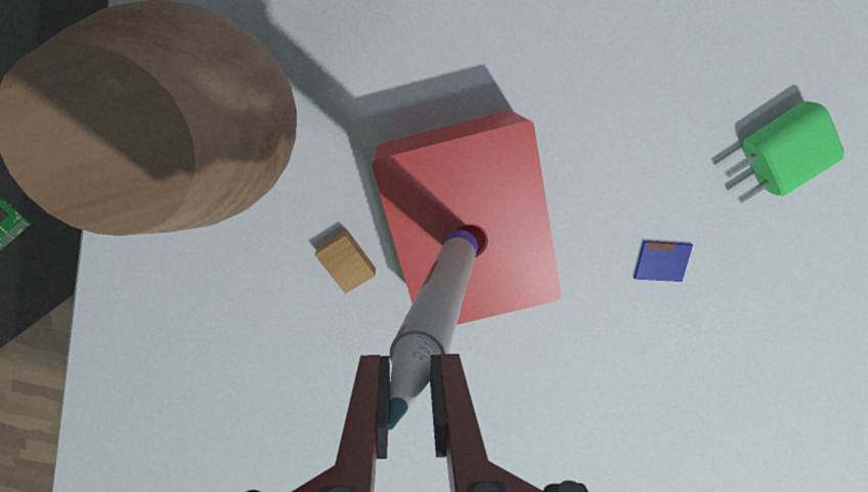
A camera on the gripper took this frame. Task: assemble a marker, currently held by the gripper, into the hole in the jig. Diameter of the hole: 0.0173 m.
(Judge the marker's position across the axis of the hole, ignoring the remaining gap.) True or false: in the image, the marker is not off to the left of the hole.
False
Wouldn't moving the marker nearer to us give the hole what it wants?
No
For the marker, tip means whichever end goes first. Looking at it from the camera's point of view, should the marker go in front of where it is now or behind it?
behind
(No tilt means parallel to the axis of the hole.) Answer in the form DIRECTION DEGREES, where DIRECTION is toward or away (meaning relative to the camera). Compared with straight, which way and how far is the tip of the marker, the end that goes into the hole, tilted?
away 9
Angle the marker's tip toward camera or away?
toward
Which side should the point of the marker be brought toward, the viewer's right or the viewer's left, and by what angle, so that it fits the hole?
The viewer's left, 10°
